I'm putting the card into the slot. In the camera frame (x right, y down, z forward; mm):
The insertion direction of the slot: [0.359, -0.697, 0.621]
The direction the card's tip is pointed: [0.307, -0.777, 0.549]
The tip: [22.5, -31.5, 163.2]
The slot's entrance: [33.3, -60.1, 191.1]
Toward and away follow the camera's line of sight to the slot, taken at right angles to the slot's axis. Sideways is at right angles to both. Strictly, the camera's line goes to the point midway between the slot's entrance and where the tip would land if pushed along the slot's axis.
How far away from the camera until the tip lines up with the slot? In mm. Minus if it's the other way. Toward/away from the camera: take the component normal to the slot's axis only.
3
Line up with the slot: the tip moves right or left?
left
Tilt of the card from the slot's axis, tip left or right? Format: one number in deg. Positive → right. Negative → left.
-5
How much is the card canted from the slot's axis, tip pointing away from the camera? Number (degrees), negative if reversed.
-5
